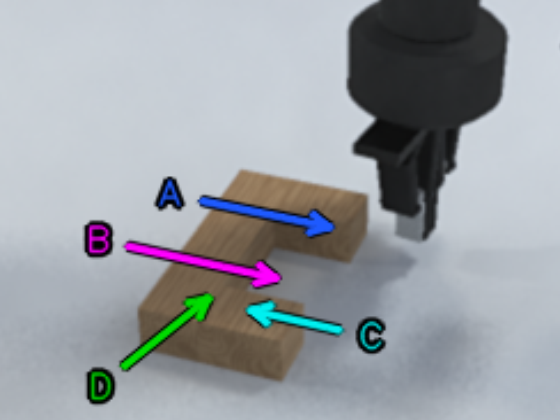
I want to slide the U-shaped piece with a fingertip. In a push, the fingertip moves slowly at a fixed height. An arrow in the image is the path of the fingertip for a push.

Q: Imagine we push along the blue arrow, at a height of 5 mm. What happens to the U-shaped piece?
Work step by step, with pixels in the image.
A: The push goes from [202, 201] to [329, 226].
In the image, it goes mostly right.
The center of mass is at [247, 265]. Projected to the push's height, it's at [247, 276].
The push's line passes above the center of mass.
Pushing right, above the center of mass, turns it clockwise.
Answer: It slides, and turns clockwise by about 40° (seen from above).
